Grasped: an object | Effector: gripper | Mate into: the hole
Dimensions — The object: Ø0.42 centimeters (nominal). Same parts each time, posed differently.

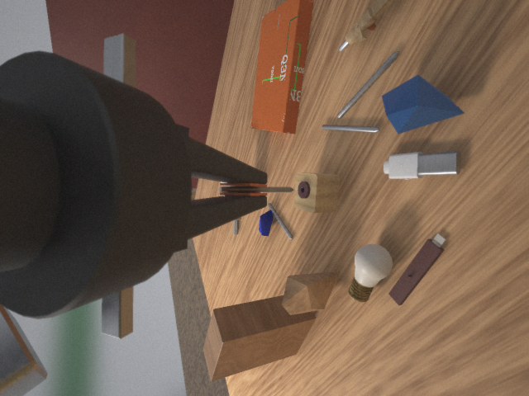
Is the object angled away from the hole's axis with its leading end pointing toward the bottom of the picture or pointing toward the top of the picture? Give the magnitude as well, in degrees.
0°

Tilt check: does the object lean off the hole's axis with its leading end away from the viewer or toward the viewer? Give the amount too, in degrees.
0°

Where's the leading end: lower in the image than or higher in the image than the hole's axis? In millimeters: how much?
higher, 0.2 mm
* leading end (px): (293, 189)
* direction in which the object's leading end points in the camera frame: [0.89, 0.00, 0.46]

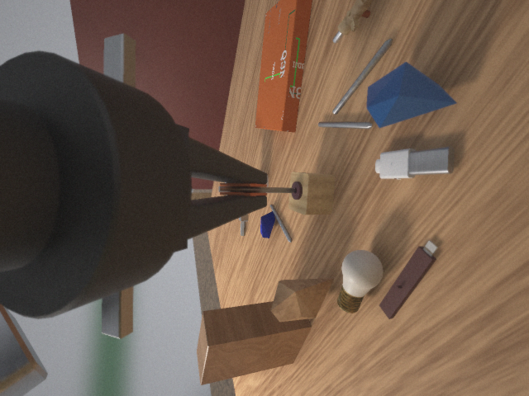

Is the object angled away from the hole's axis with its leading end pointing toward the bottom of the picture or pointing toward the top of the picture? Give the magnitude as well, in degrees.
0°

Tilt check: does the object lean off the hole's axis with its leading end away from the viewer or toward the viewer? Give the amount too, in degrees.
0°

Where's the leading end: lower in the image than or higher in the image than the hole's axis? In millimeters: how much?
0.0 mm
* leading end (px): (295, 190)
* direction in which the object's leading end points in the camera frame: [0.93, 0.01, 0.36]

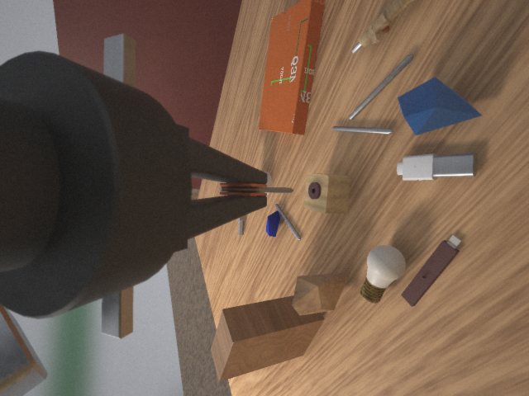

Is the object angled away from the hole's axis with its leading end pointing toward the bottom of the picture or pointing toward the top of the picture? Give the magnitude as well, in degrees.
0°

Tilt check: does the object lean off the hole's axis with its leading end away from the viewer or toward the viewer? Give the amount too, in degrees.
0°

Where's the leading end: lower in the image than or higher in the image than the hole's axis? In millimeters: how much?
0.0 mm
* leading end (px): (293, 190)
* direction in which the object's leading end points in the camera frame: [0.89, 0.01, 0.46]

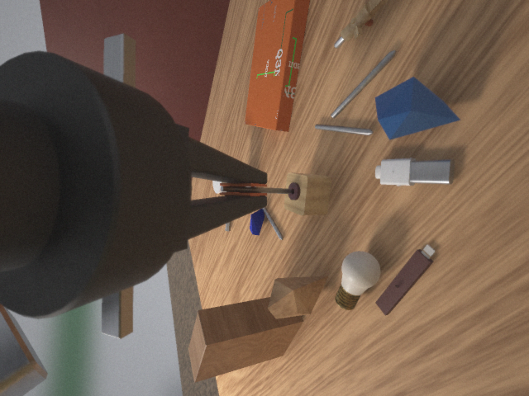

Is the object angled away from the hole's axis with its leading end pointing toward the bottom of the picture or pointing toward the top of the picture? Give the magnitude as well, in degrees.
down, 1°

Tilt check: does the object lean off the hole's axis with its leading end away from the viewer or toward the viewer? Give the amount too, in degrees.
away, 4°

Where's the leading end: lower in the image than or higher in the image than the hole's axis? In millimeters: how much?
0.0 mm
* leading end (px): (291, 191)
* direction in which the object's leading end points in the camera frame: [0.85, 0.03, 0.52]

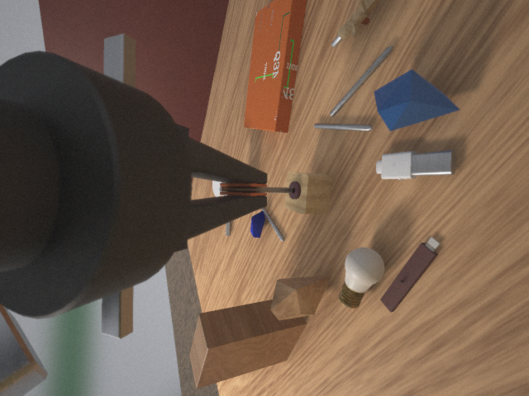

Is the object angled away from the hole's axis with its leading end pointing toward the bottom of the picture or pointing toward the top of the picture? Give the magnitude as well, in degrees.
0°

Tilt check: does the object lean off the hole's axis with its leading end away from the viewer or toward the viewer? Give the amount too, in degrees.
0°

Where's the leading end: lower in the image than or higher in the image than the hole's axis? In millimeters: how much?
0.0 mm
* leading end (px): (293, 190)
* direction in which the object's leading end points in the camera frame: [0.89, 0.01, 0.46]

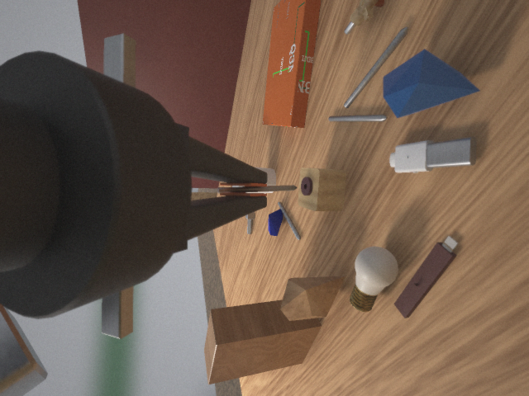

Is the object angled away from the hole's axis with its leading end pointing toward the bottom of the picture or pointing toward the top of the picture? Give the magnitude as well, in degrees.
up, 3°

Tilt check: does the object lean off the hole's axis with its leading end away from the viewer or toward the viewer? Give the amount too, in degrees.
toward, 5°

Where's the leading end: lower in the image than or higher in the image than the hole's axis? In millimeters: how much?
lower, 1.1 mm
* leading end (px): (296, 187)
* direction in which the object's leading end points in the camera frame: [0.96, -0.04, 0.27]

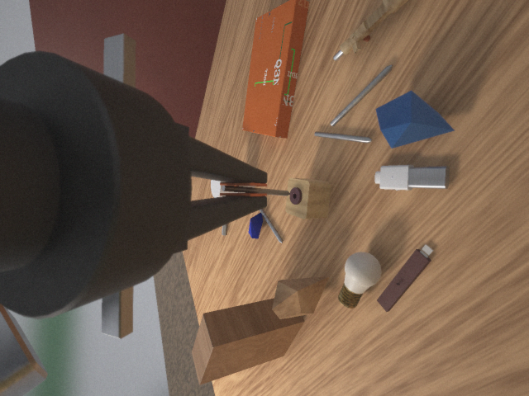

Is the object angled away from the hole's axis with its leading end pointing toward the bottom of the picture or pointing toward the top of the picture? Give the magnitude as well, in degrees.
down, 3°

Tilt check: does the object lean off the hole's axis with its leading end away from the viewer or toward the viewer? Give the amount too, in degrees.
away, 6°

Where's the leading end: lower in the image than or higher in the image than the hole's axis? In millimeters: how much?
higher, 1.9 mm
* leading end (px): (289, 193)
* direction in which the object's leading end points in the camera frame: [0.81, 0.06, 0.59]

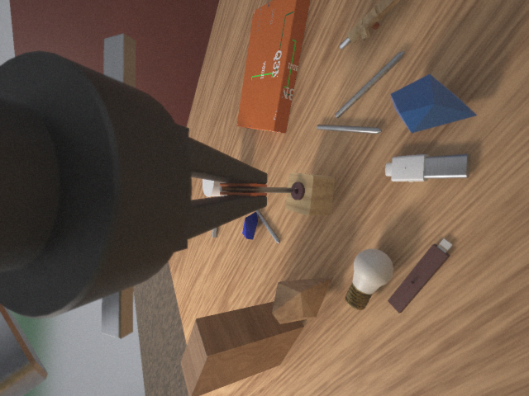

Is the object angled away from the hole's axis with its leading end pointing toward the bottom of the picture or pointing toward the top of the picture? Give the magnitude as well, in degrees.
up, 2°

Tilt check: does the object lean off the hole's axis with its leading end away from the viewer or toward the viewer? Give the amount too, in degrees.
toward, 6°

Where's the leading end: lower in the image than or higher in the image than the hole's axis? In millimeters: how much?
higher, 0.4 mm
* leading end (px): (293, 190)
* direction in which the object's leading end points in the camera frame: [0.89, 0.01, 0.46]
